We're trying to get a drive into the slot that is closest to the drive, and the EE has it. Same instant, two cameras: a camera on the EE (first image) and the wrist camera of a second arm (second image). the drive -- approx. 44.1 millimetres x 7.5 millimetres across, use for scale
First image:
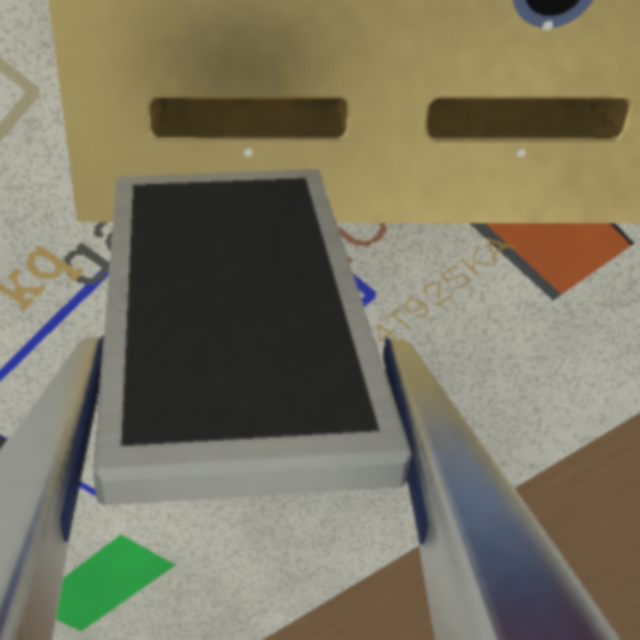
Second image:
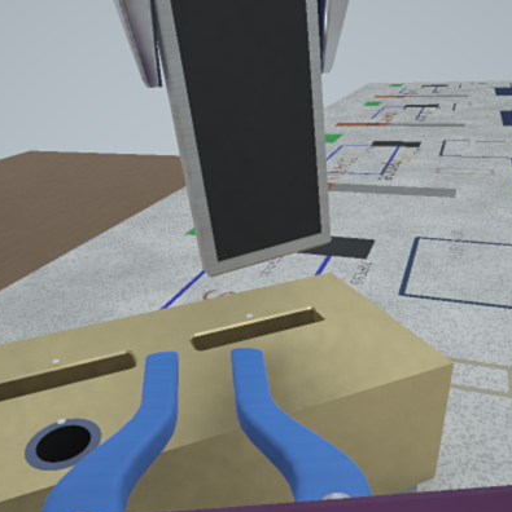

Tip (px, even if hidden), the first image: (218, 185)
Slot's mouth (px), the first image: (248, 119)
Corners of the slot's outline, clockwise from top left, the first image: (148, 99), (348, 99), (345, 139), (151, 138)
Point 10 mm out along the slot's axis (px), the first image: (248, 138)
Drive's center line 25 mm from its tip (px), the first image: (226, 248)
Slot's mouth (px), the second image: (259, 327)
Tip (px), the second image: (268, 257)
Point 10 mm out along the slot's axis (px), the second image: (257, 301)
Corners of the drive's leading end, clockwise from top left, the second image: (206, 271), (320, 239), (327, 243), (211, 277)
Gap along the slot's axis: 22.7 mm
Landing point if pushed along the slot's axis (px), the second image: (270, 316)
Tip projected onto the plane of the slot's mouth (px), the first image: (221, 138)
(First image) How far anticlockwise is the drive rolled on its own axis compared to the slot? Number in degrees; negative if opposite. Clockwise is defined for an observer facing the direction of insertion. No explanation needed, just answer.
0.0
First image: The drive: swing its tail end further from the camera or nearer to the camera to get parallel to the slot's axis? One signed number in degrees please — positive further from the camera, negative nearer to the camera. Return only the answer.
0.0
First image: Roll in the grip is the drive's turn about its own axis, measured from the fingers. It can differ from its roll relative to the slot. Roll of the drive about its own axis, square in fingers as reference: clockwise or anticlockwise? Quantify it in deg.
0.0 degrees
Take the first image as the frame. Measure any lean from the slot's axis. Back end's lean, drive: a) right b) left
a
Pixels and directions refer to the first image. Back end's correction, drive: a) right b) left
b
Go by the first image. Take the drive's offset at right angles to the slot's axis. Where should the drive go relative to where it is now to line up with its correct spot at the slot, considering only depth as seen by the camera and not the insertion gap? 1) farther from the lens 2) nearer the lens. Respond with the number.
2
